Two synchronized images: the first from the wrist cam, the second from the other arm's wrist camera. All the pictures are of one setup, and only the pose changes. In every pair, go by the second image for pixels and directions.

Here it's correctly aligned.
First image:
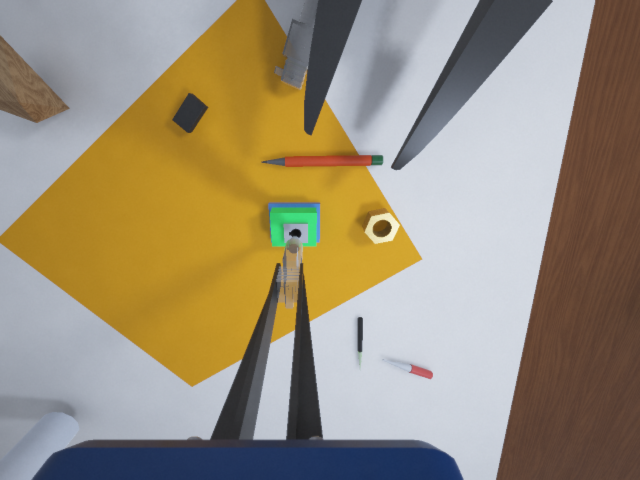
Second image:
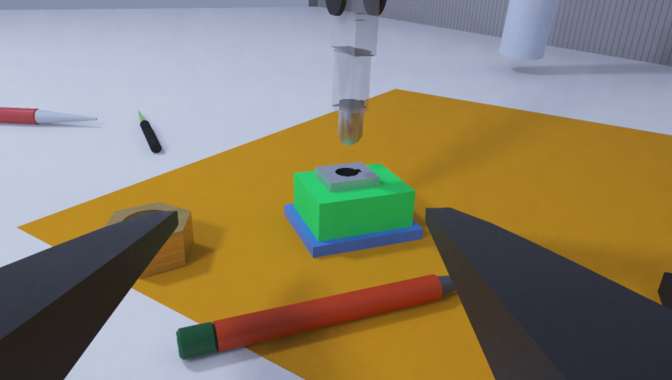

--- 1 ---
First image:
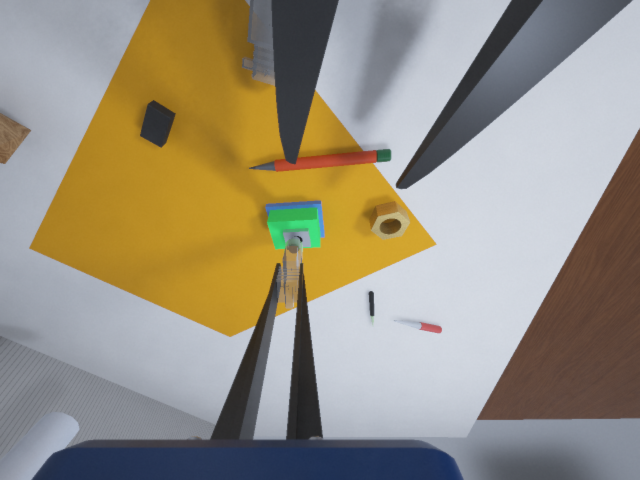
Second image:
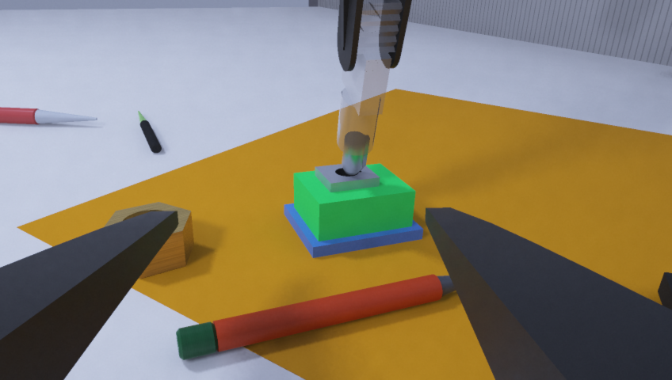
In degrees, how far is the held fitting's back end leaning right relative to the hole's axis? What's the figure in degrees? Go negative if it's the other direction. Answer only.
3
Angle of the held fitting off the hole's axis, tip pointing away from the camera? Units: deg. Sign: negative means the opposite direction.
20
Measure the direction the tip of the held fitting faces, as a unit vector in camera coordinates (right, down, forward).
[-0.08, 0.71, 0.70]

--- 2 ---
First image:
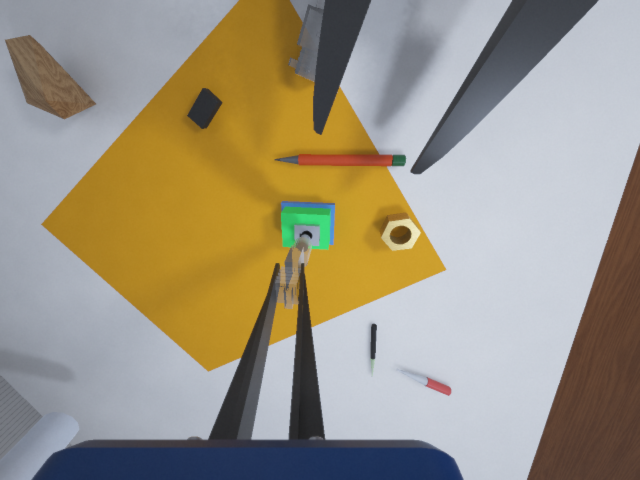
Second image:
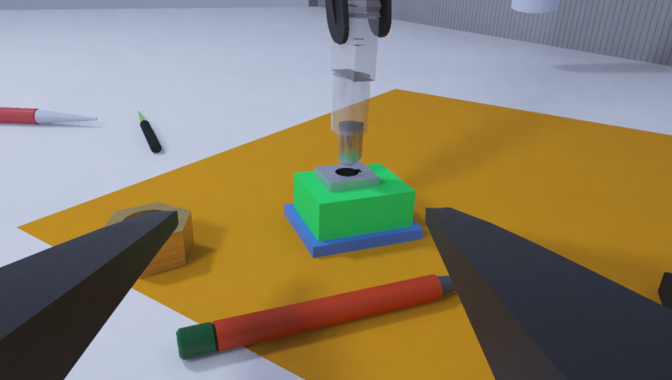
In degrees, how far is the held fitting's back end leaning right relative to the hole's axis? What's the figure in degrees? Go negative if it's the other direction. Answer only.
0
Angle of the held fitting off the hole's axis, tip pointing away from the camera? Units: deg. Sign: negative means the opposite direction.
0
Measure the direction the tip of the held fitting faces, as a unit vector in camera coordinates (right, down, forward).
[-0.03, 0.91, 0.41]
